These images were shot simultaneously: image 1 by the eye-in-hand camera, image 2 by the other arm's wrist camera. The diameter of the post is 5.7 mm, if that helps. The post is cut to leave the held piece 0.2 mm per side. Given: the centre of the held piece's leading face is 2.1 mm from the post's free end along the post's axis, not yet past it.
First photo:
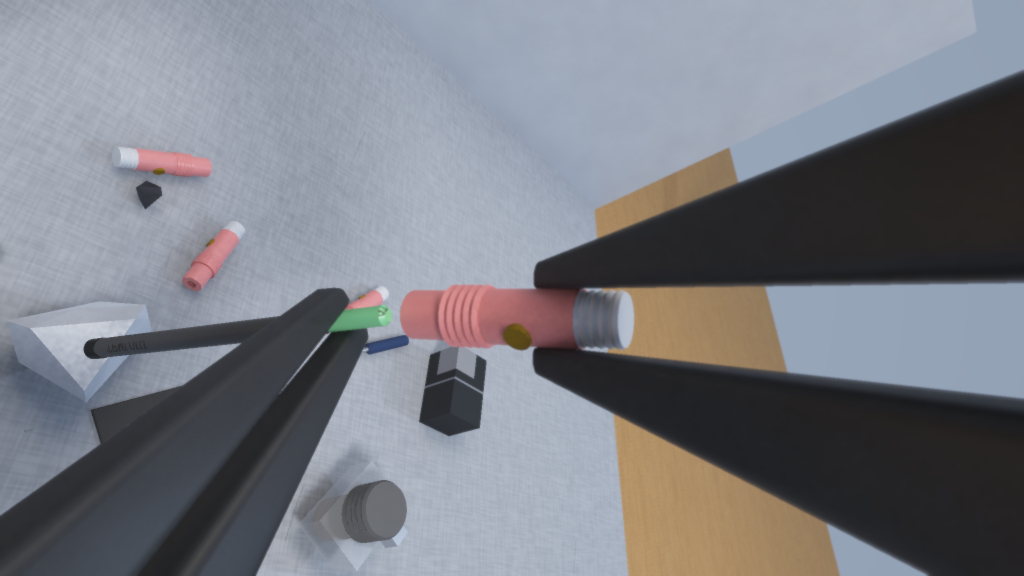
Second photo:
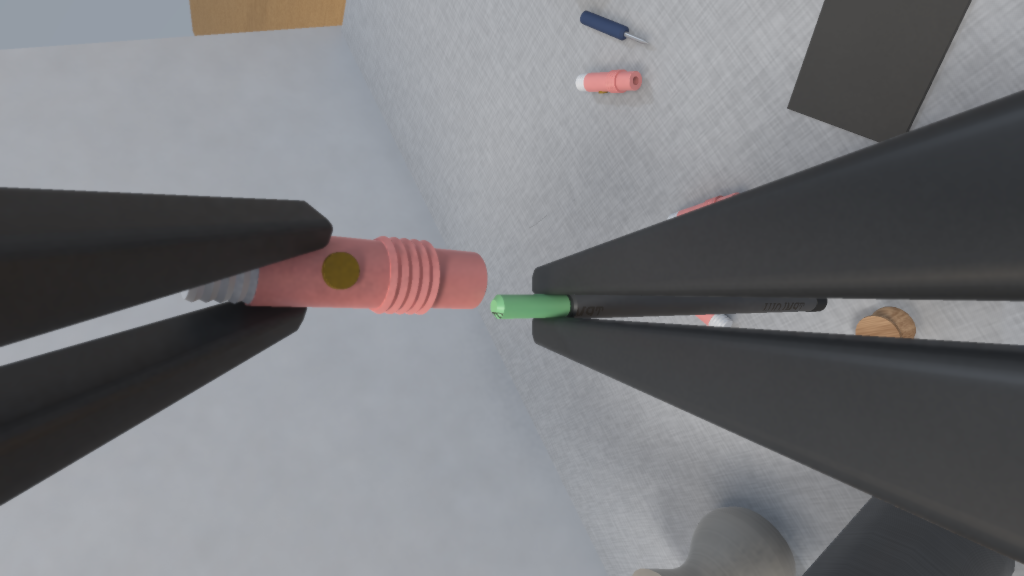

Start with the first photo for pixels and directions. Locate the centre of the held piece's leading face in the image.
(414, 314)

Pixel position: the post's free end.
(388, 315)

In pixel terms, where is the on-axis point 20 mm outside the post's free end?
(454, 307)

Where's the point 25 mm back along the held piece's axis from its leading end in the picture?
(493, 316)

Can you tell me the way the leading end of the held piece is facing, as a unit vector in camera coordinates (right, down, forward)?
[-0.89, 0.00, 0.46]

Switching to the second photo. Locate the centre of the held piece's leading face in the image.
(471, 280)

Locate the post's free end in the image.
(493, 306)

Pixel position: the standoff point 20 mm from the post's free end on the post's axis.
(410, 308)

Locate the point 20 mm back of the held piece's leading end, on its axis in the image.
(394, 275)

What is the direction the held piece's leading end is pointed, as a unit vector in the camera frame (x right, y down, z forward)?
[0.79, 0.04, 0.61]

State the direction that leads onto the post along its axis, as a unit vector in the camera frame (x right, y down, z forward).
[0.87, 0.00, 0.50]

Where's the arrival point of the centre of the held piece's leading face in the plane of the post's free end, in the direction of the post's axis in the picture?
(479, 280)

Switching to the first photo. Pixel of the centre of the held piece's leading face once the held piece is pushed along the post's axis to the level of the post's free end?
(408, 315)

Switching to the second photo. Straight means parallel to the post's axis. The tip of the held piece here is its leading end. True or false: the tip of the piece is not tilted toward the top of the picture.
True

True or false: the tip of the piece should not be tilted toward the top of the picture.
False

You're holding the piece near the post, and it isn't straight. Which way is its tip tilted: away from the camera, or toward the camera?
away

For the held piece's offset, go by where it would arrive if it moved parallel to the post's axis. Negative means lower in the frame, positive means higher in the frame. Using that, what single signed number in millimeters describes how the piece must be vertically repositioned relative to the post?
-6 mm

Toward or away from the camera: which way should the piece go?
Toward the camera

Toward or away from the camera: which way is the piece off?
Away from the camera

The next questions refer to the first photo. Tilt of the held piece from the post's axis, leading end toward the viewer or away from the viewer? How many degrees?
4° away
